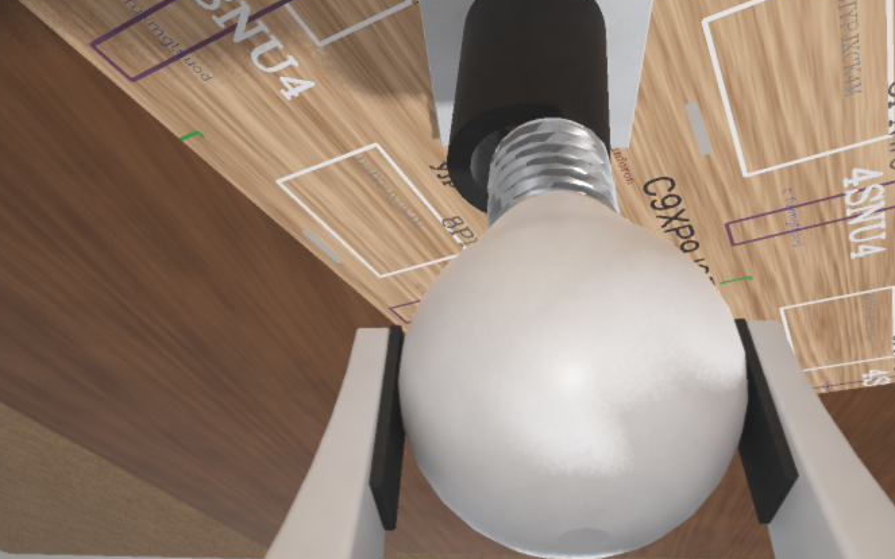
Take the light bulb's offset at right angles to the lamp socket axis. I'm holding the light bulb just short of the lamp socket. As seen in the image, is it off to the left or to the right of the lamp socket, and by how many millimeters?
To the right, 4 mm
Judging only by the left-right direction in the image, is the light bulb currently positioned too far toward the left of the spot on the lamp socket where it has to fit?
No
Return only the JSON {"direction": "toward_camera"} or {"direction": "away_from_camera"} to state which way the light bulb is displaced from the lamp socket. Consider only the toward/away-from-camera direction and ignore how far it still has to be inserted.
{"direction": "toward_camera"}
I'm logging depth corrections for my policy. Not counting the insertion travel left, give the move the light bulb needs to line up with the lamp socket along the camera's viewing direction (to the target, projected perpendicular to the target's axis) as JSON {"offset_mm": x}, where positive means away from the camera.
{"offset_mm": 11}
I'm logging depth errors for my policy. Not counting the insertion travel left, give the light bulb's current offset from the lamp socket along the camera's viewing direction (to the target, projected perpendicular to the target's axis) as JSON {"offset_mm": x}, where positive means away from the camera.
{"offset_mm": -11}
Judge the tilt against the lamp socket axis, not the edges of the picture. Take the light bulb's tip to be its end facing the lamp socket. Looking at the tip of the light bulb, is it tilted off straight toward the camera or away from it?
Away
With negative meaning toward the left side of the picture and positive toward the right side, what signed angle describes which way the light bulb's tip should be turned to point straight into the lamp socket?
+4°
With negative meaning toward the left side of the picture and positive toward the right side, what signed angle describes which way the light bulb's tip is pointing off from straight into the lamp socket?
-4°
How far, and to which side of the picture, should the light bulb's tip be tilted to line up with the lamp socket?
4° to the right
